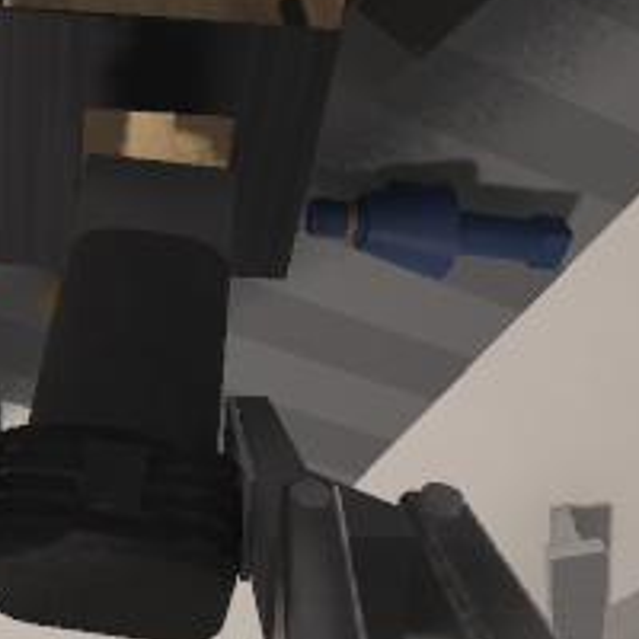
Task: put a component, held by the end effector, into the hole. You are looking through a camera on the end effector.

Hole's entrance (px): (154, 175)
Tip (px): (159, 206)
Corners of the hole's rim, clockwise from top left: (84, 110), (236, 119), (217, 235), (77, 227)
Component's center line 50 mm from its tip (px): (120, 476)
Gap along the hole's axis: 16.8 mm
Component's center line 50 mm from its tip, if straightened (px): (166, 442)
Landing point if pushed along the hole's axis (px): (158, 151)
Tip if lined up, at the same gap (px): (155, 231)
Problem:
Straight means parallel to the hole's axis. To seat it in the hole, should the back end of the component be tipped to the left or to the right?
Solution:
right
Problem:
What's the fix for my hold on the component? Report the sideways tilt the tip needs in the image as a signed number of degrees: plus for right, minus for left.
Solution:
-8°
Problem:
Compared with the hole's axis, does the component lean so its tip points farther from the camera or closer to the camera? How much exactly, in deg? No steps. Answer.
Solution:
Closer, 11°
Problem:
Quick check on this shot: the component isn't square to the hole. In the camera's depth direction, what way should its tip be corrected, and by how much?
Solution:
Away from the camera, 11°
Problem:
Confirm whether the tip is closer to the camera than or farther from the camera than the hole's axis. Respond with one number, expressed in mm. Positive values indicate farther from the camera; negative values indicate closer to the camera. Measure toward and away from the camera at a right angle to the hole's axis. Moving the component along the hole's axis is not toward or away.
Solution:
-5.9
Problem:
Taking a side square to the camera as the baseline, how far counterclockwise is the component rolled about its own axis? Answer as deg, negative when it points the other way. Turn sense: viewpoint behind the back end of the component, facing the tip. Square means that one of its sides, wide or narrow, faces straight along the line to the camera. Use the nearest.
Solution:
3
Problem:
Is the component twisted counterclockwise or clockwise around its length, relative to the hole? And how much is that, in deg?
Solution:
Counterclockwise, 2°
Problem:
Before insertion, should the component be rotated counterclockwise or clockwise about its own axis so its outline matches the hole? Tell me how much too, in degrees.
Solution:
Clockwise, 2°
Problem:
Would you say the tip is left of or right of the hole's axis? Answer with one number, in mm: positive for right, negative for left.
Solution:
0.9
